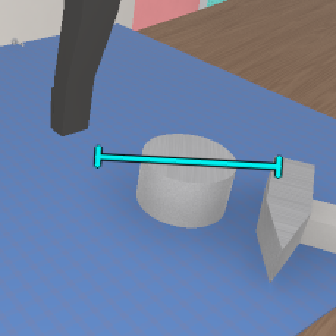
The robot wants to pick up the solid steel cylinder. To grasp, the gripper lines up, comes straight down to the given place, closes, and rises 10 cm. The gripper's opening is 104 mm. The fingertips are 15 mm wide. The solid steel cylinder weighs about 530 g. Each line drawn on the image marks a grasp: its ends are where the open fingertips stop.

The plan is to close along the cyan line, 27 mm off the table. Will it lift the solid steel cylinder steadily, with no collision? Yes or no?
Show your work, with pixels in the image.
Open fingertips: (98, 156) and (278, 166)
Way in: clear.
The fingers overlap it by 4 mm from their tips.
Width at the pads: 52 mm
Once gripped, the pads press on it head-on.
Weight: about 530 g
Center of mass: (184, 178), 1 mm horizontally from the middle of where it's gripped
The pads can hold that.
Answer: Yes
